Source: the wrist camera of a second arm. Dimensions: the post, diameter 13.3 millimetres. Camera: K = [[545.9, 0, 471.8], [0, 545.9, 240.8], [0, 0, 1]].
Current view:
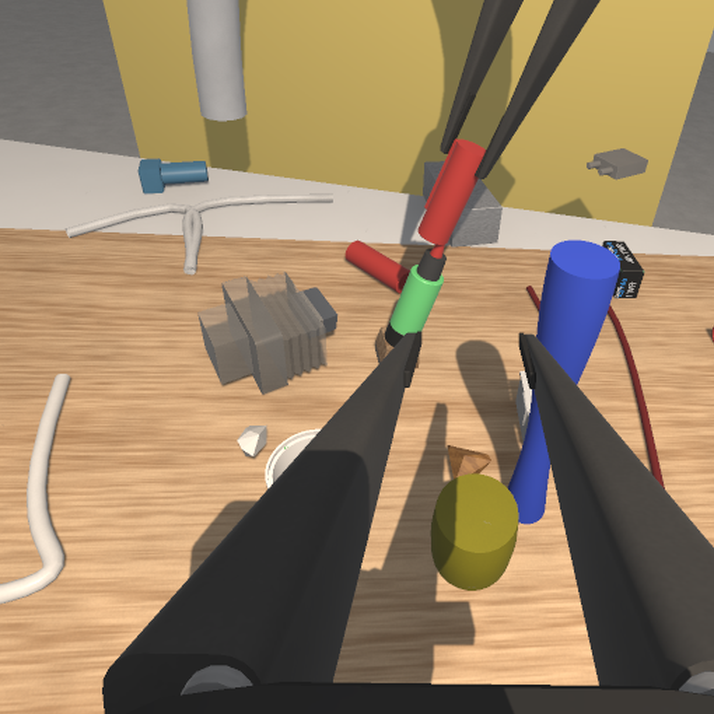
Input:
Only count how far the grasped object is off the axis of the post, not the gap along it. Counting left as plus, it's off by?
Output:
5.4 mm
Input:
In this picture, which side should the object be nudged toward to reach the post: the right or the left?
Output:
It should be nudged toward the right.
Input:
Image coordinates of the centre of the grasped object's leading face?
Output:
[432, 235]
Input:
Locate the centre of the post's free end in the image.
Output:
[441, 241]
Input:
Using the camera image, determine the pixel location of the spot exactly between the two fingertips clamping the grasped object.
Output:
[461, 164]
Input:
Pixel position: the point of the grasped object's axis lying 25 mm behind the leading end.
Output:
[451, 195]
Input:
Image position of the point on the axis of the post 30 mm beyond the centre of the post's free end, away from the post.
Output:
[463, 191]
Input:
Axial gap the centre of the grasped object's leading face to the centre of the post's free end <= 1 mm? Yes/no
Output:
yes
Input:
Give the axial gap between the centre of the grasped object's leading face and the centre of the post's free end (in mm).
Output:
0.5
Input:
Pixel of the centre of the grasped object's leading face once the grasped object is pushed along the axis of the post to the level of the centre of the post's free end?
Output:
[432, 236]
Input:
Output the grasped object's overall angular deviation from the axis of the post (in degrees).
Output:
2.6
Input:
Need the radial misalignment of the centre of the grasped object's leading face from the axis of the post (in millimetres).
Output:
5.7
